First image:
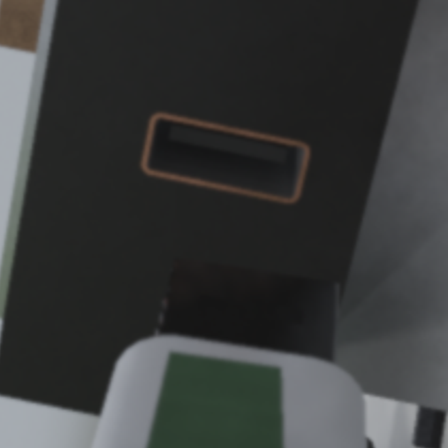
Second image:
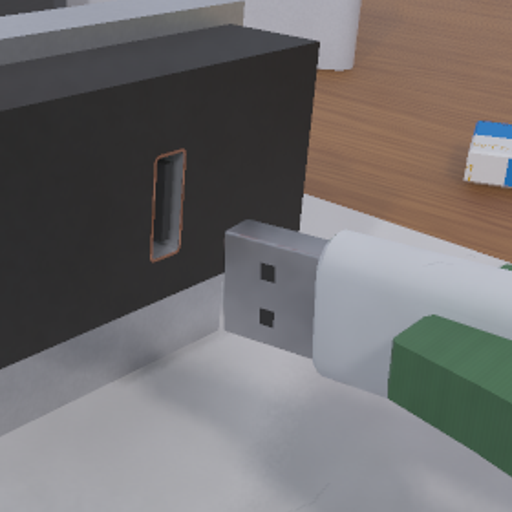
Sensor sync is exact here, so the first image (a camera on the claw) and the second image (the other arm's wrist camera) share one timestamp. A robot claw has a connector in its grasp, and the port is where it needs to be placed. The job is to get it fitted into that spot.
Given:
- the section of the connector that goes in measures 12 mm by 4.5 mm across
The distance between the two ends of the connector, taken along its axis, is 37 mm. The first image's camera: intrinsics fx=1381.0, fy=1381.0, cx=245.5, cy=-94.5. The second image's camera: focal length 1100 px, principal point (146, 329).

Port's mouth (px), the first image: (225, 158)
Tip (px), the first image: (253, 295)
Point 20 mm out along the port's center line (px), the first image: (204, 299)
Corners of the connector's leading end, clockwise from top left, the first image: (175, 255), (339, 281), (330, 336), (168, 310)
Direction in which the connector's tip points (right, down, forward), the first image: [0.08, -0.24, 0.97]
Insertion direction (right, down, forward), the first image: [0.06, -0.30, 0.95]
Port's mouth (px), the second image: (167, 206)
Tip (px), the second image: (234, 274)
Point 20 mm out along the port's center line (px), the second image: (310, 253)
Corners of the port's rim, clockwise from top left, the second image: (156, 159), (184, 150), (178, 249), (151, 260)
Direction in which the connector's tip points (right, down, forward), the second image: [-0.78, -0.27, 0.56]
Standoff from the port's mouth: 12.9 mm
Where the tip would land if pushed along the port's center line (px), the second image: (146, 242)
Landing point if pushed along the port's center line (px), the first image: (261, 206)

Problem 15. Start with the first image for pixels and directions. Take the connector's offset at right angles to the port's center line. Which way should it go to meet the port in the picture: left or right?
Left

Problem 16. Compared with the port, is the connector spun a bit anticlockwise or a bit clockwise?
anticlockwise

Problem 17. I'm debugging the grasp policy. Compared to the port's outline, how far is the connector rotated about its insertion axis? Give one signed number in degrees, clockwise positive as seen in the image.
-4°

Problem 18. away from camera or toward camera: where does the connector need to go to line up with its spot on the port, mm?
toward camera, 3.9 mm

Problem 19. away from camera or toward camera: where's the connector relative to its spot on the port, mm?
away from camera, 3.9 mm

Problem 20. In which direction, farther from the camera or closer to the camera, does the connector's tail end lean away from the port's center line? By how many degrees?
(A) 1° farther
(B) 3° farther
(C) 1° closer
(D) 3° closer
D

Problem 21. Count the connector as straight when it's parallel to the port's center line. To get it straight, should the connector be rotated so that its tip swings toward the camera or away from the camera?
Toward the camera
